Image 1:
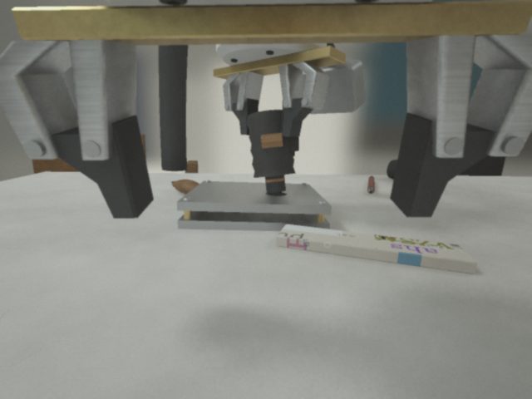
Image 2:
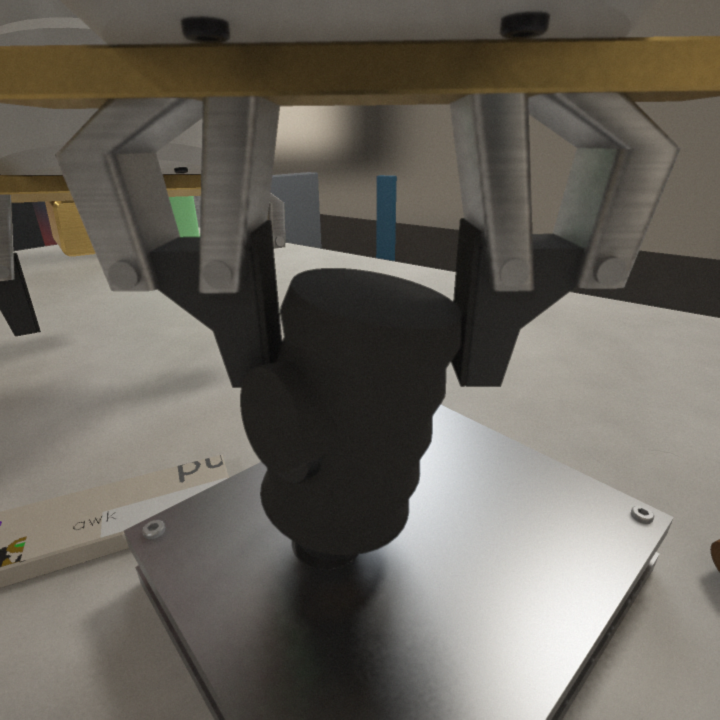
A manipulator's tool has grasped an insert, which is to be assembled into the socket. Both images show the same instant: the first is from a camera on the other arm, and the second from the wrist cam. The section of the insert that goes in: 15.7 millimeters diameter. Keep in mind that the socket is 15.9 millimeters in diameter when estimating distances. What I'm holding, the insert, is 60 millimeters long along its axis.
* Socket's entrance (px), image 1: (276, 193)
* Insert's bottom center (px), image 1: (276, 191)
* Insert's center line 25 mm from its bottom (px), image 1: (272, 160)
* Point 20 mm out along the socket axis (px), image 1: (277, 168)
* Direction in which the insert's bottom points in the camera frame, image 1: [0.11, 0.99, 0.10]
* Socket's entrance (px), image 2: (328, 538)
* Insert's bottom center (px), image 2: (327, 534)
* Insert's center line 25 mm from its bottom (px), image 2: (345, 449)
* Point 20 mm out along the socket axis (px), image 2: (324, 472)
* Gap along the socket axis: 0.0015 m
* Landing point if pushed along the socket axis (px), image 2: (328, 539)
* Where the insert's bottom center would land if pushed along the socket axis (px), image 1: (276, 193)
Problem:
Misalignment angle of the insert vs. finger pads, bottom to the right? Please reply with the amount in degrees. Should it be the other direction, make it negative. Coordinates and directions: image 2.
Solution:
-10.8
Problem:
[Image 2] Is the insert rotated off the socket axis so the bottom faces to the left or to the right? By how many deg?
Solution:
10.7° left
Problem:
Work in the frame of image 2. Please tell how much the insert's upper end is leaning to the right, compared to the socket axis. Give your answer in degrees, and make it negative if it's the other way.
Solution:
10.7
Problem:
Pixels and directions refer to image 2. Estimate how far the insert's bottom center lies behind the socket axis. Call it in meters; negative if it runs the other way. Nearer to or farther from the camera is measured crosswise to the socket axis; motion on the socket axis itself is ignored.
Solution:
0.0000
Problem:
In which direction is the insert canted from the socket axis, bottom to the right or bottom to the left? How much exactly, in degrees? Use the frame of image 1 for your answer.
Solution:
8.5° right
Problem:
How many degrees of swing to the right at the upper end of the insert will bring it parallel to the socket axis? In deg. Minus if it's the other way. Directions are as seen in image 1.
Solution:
8.5
